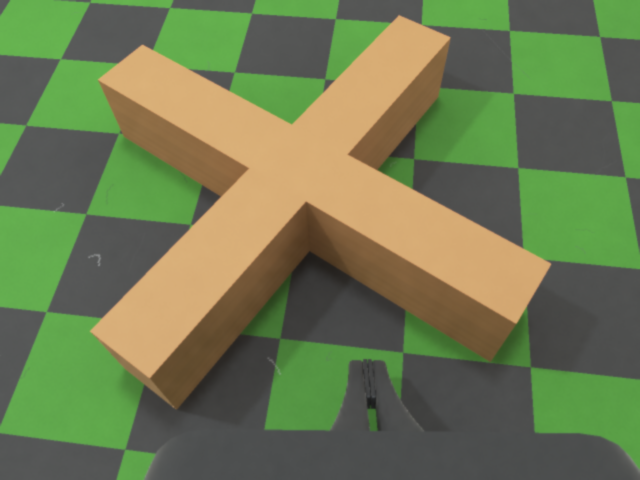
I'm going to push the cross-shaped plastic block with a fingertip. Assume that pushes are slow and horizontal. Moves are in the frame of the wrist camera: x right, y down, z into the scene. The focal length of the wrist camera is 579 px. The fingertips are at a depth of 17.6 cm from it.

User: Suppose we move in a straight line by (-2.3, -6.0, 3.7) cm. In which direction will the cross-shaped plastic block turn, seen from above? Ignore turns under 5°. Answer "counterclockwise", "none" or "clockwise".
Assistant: none
